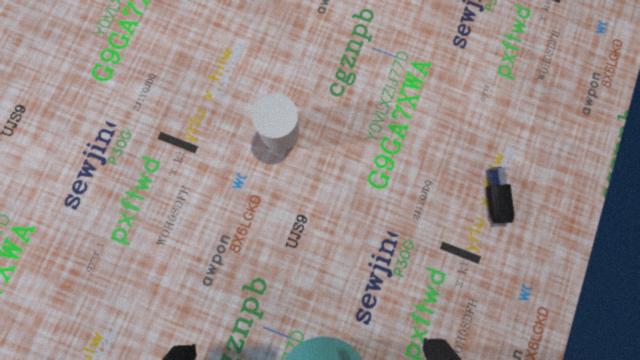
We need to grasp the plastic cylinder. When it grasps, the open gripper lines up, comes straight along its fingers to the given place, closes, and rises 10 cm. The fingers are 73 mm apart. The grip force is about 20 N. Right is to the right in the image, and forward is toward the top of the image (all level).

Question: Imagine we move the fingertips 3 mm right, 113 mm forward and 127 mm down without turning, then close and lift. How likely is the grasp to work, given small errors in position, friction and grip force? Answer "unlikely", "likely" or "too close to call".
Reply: unlikely
